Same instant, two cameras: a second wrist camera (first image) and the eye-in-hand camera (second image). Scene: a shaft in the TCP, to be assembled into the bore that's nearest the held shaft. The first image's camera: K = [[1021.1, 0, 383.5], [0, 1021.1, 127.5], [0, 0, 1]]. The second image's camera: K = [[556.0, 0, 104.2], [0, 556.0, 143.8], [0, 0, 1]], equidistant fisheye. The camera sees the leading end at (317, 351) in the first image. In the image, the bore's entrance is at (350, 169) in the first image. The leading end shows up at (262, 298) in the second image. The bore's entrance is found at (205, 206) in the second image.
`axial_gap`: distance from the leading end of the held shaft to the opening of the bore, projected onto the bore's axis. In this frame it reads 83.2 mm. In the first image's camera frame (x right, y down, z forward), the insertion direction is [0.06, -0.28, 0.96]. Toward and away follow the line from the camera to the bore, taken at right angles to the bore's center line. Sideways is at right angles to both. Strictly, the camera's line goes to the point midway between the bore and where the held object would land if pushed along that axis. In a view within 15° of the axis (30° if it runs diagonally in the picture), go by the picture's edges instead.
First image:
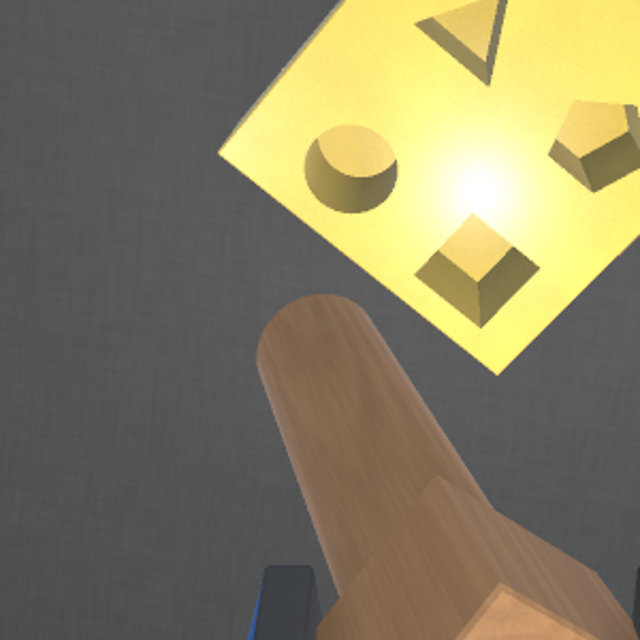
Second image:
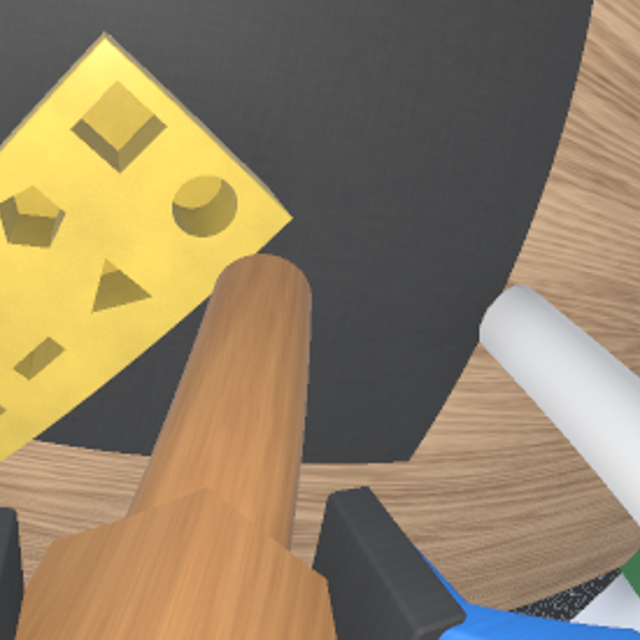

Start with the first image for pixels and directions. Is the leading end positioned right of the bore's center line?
Yes
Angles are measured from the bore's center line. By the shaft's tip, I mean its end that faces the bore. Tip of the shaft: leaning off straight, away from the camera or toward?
Away
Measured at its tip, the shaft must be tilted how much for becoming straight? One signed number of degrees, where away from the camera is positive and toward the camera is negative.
-7°
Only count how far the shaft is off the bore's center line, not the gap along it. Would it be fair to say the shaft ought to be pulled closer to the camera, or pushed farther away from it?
pulled
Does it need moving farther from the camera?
No.
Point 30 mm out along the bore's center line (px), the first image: (339, 209)
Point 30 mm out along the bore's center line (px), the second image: (220, 240)
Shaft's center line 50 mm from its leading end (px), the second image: (230, 447)
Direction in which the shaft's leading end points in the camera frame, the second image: [0.34, -0.27, 0.90]
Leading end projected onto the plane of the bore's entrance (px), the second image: (204, 183)
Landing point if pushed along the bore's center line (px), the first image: (355, 202)
